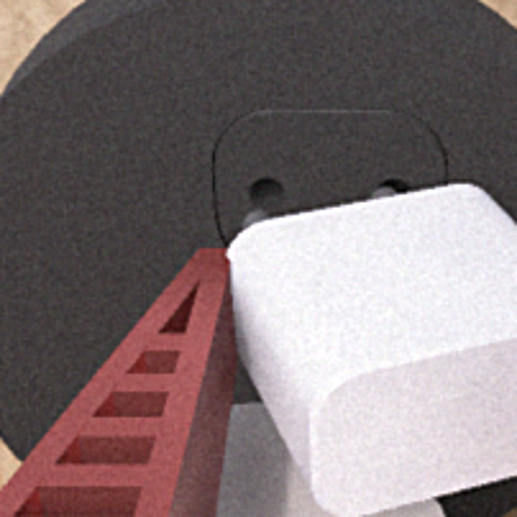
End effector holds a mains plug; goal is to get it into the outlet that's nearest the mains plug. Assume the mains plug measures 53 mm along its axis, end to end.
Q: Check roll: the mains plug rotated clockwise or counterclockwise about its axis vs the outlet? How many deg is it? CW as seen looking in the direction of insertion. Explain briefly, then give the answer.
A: Across its leading end, its midline runs from (242, 226) to (395, 196)
Matched to the outlet, that would run from (242, 225) to (395, 197)
So it's rolled about 1° counterclockwise
=> Counterclockwise, 1°
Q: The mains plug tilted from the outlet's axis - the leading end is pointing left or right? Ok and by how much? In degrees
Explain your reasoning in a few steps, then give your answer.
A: Leading end at (320, 211)
50 mm back along its center line: (461, 406)
If it were straight, that would be at (297, 421)
The difference has a component of 162.4 px right
At about 8.78 px/mm, that's 162.4 / 8.78 = 18.5 mm
Its back end leans asin(18.5 / 50) = 22° that way, so its leading end points left
=> Left, 22°
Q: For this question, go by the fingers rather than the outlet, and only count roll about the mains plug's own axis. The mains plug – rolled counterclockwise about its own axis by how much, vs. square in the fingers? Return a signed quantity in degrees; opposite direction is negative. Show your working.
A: Across its leading end, its midline runs from (242, 226) to (395, 196)
Square in the fingers, that would run from (242, 226) to (395, 196)
So it's rolled about 0°
=> 0
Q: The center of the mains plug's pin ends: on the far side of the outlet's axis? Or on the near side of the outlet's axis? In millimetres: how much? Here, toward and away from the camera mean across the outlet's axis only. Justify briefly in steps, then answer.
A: Leading end at (320, 211), outlet at (330, 194)
Gap along the axis ≈ 10.1 mm
Pushed straight in, it lands at (323, 179)
Its miss has a component of 14.4 px to the near side
Scale that way ≈ 5.95 px/mm
Offset = 14.4 / 5.95 = 2.4 mm
=> Near side, 2.4 mm
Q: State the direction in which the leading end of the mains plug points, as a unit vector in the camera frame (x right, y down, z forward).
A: [-0.37, -0.49, 0.79]
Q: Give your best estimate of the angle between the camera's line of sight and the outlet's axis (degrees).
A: 28°
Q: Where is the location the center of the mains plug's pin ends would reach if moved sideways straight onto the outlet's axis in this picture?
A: (327, 226)
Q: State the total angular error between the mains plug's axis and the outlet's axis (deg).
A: 22°
